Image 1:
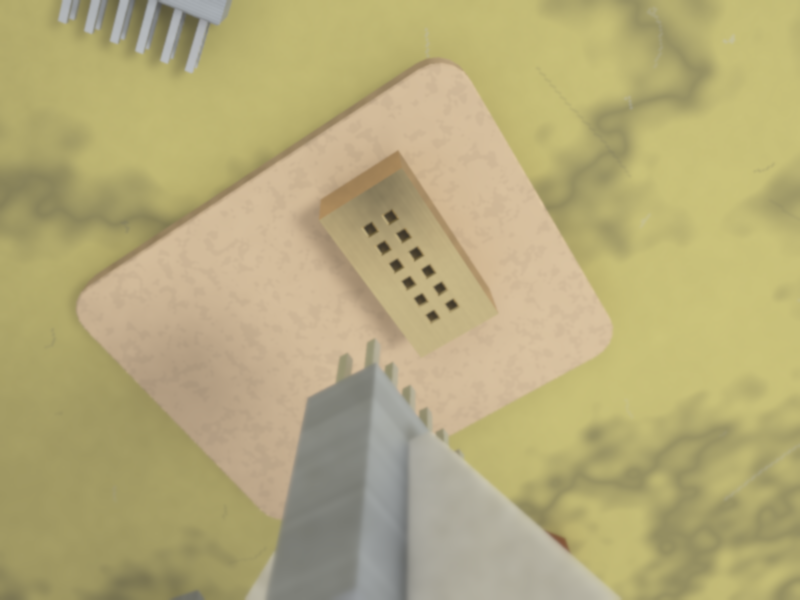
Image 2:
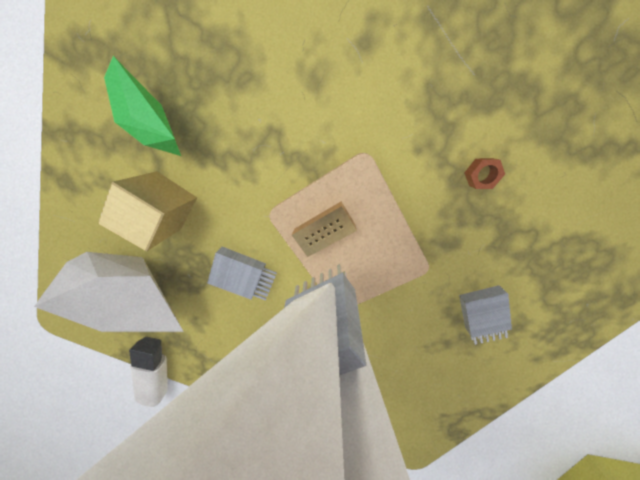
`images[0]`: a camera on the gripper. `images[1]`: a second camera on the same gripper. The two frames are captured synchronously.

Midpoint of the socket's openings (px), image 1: (412, 268)
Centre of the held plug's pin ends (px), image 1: (403, 407)
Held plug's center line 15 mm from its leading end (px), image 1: (400, 505)
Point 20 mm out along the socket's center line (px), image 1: (423, 335)
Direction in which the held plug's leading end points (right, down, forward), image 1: [0.02, -0.49, 0.87]
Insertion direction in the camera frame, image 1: [-0.06, -0.45, 0.89]
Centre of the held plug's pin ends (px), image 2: (320, 279)
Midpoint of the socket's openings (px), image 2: (323, 233)
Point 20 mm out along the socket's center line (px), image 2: (321, 251)
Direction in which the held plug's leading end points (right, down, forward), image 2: [0.02, -0.49, 0.87]
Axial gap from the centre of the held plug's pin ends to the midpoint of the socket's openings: 34.9 mm
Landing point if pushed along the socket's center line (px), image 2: (324, 239)
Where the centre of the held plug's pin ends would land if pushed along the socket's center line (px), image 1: (388, 272)

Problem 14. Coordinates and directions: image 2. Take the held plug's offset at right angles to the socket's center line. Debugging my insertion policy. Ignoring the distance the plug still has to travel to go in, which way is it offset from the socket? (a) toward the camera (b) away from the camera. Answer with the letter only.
b

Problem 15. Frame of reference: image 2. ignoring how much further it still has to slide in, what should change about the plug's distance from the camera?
make it closer

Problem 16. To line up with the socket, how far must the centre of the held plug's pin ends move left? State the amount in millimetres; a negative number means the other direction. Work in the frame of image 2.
0.9

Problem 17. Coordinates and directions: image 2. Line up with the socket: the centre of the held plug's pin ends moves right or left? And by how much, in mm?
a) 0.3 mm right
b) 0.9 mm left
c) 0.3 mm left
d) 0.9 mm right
b

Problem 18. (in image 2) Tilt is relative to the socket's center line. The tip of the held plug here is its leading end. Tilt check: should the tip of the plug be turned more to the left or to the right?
right

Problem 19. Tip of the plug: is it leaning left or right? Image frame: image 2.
Left.

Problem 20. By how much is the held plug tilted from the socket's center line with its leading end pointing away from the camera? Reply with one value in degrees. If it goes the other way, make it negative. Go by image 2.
-5

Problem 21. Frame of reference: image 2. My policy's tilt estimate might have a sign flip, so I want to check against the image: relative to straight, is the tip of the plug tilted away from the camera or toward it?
The tip is tilted toward the camera.

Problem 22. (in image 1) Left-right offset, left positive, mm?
3.5 mm

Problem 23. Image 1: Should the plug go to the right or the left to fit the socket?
It should go to the right.
